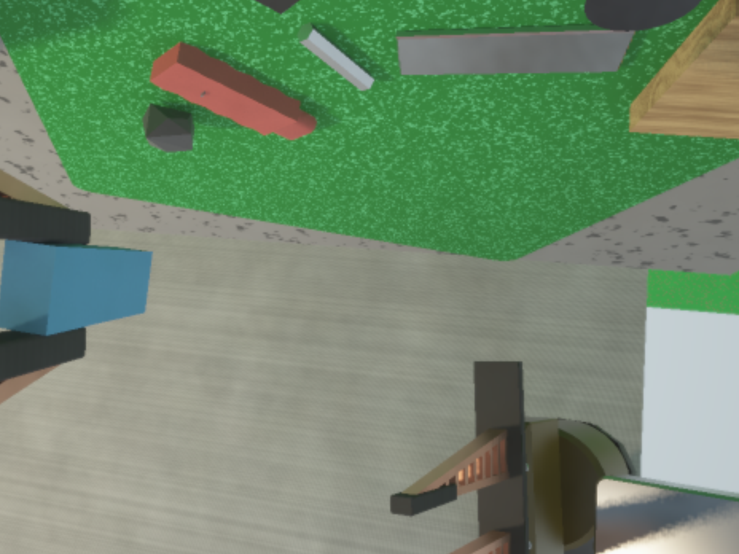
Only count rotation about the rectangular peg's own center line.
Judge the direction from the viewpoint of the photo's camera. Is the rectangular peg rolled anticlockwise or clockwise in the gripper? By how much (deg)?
Clockwise, 5°
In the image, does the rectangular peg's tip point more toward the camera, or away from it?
Away
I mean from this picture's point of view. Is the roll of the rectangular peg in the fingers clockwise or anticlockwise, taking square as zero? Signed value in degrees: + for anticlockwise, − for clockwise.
-5
